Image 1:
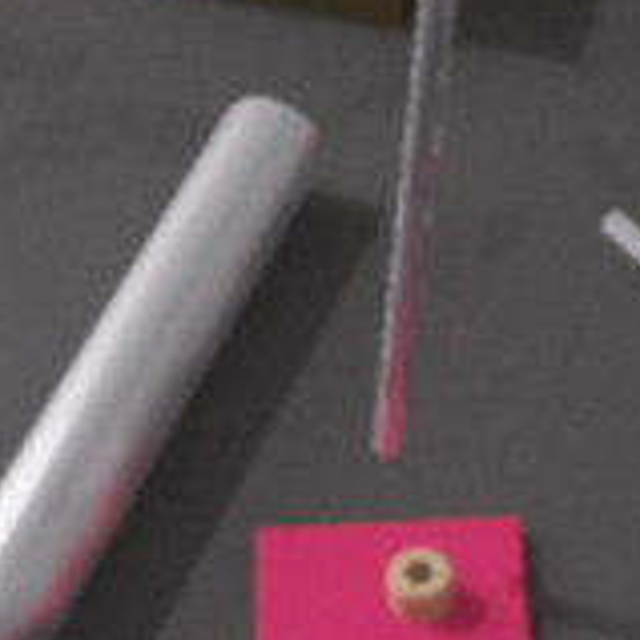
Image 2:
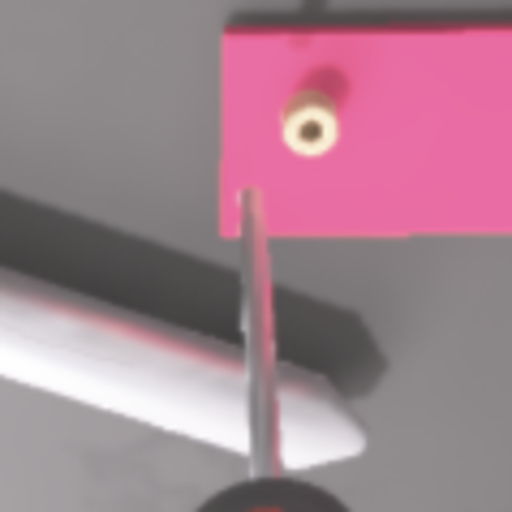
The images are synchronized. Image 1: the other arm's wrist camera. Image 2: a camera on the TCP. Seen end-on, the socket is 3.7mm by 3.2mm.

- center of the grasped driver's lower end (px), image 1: (387, 448)
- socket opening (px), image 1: (420, 572)
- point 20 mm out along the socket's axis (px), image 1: (415, 458)
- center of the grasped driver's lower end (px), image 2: (250, 195)
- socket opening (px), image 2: (311, 131)
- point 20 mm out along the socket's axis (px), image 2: (324, 205)
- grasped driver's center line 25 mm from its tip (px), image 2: (255, 277)
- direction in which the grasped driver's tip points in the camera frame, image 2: [0.00, -0.46, 0.89]
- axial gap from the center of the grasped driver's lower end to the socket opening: 11.8 mm
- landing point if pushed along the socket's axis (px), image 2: (246, 152)
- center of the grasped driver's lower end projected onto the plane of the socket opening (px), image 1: (391, 514)

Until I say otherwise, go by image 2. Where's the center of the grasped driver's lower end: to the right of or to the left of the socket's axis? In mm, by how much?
9.1 mm left

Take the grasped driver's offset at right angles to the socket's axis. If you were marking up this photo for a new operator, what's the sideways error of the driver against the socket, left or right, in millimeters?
Left, 9.1 mm

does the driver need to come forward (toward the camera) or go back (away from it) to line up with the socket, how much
forward, 1.8 mm

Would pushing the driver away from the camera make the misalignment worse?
Yes

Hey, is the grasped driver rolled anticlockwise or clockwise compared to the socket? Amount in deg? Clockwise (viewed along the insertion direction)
Unclear from this view: probably between 15 degrees clockwise and 26 degrees anticlockwise. A closer look or another angle would help.

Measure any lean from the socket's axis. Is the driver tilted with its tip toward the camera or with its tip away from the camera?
It's tilted 7° with its tip away from the camera.

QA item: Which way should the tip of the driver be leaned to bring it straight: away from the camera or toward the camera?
The tip should be leaned 7° toward the camera.

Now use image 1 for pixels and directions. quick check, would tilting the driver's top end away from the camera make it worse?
yes
